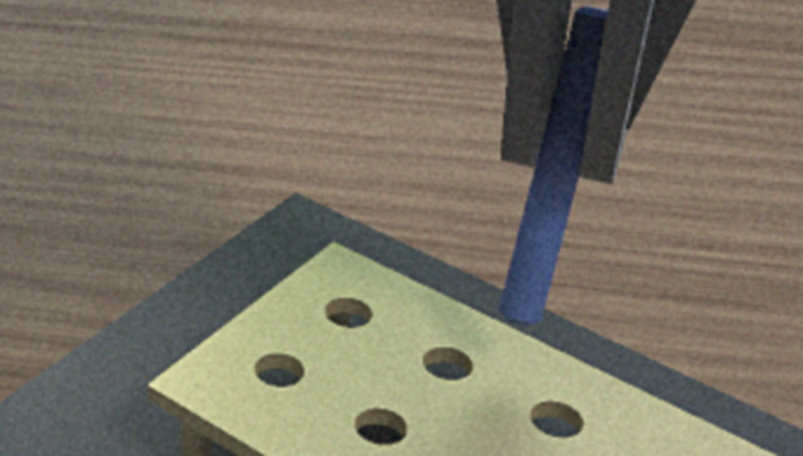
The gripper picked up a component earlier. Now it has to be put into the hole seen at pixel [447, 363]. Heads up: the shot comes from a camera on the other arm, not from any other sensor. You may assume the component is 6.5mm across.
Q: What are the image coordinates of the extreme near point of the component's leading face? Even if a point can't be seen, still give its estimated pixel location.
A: [518, 324]
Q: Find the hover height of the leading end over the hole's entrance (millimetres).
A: 10.1 mm
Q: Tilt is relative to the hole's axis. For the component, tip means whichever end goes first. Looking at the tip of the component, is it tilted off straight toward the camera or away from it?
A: Toward
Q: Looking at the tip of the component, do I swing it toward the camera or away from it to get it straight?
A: Away
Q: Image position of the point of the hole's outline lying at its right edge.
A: [473, 368]
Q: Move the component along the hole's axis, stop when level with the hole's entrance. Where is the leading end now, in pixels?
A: [508, 370]
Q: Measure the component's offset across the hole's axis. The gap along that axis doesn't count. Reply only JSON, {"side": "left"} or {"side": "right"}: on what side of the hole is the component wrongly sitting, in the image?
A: {"side": "right"}
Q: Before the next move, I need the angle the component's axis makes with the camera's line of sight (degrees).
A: 75 deg
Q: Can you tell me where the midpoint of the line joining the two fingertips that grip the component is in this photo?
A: [565, 150]
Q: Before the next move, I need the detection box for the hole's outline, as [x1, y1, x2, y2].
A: [422, 346, 473, 380]
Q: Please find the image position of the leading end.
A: [518, 320]
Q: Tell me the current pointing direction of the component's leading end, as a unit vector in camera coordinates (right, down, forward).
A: [-0.18, 0.95, 0.23]
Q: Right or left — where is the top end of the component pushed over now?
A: It is pushed over to the right.
